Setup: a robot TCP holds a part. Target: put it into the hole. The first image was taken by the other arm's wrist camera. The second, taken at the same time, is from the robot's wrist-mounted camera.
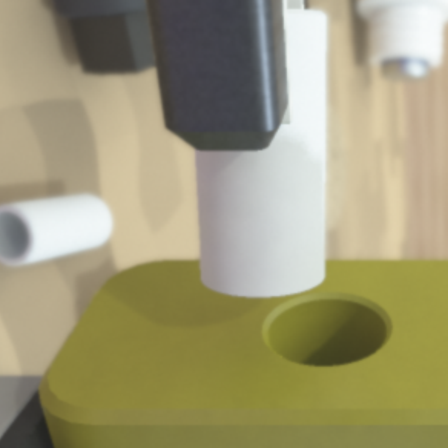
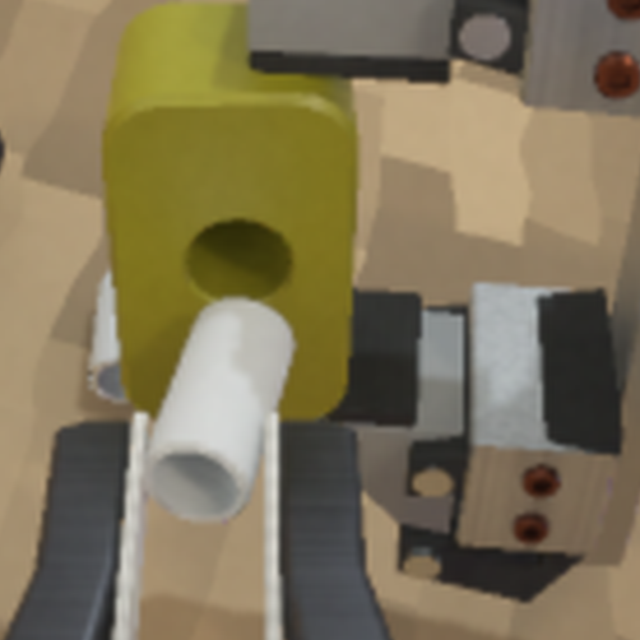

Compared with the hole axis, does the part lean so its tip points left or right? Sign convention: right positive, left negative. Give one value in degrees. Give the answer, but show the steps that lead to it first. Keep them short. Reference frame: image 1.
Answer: Tip at (263, 275)
10 mm back along its center line: (260, 155)
If it were straight, that would be at (253, 162)
The difference has a component of 6.7 px right
At about 13.01 px/mm, that's 6.7 / 13.01 = 0.5 mm
Its rear end leans asin(0.5 / 10) = 3° that way, so its tip points left
Final answer: -3
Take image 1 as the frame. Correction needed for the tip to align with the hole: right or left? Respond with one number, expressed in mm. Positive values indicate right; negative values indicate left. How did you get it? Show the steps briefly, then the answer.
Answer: Tip at (263, 275), hole at (327, 326)
Gap along the axis ≈ 5.5 mm
Pushed straight in, it lands at (268, 329)
Its miss has a component of 59.3 px left
Scale that way ≈ 11.47 px/mm
Offset = 59.3 / 11.47 = 5.2 mm
Final answer: 5.2
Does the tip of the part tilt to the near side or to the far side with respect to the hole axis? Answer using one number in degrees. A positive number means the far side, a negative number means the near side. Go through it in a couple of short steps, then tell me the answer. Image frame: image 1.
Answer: If it were straight, the part would be seen about 60° from end-on
It's seen about 71° from end-on
Its rear end leans 71 - 60 = 11° to the far side, so its tip points to the near side
Final answer: -11
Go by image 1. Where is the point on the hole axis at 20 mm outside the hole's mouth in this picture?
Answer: (319, 102)
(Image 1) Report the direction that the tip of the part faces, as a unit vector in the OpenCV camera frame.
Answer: [-0.03, 0.95, 0.32]
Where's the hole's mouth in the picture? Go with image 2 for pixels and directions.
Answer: (238, 265)
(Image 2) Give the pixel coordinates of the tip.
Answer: (243, 339)
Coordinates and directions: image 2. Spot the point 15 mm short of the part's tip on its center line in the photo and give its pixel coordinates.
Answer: (209, 440)
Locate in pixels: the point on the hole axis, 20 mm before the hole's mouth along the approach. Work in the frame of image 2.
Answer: (236, 401)
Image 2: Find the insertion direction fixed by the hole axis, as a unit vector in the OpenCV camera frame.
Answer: [0.00, -0.71, 0.71]
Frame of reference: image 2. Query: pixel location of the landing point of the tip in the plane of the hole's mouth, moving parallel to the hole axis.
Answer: (244, 305)
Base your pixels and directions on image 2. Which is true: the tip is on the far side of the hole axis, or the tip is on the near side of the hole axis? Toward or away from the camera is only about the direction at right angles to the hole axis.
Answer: far side
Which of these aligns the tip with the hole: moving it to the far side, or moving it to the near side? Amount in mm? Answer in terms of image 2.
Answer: 5.1 mm to the near side
